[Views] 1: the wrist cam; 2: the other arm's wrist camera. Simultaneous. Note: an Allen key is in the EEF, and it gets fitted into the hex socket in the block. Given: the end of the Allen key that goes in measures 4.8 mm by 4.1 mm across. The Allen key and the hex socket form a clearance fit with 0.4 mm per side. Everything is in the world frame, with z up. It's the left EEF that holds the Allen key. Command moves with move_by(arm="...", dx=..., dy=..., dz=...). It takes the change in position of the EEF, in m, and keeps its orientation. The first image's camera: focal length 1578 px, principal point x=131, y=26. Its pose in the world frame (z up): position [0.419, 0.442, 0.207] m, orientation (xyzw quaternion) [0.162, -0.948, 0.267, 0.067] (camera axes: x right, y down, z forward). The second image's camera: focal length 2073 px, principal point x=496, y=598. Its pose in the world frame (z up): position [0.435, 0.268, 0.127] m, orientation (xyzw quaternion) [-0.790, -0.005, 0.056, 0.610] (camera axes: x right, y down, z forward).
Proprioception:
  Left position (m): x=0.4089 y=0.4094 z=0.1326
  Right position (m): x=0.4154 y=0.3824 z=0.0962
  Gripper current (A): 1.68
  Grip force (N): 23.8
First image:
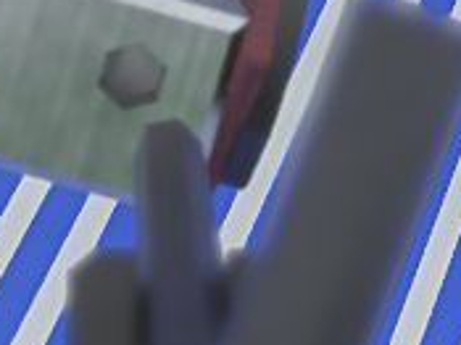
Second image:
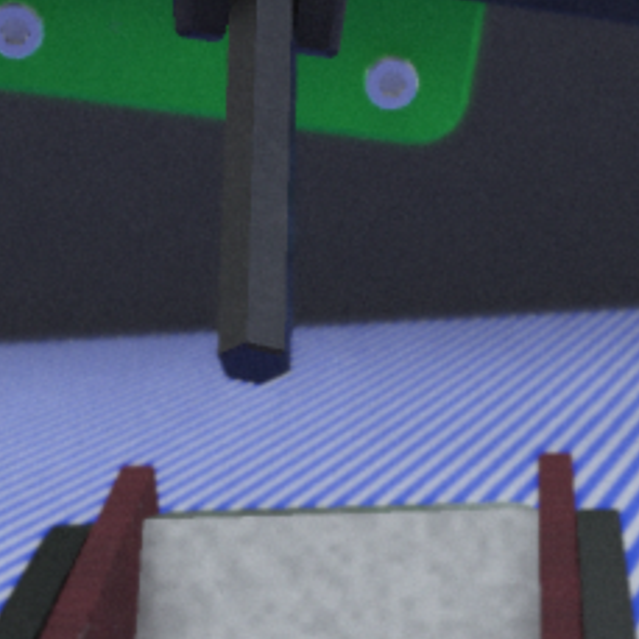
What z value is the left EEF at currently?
0.1326
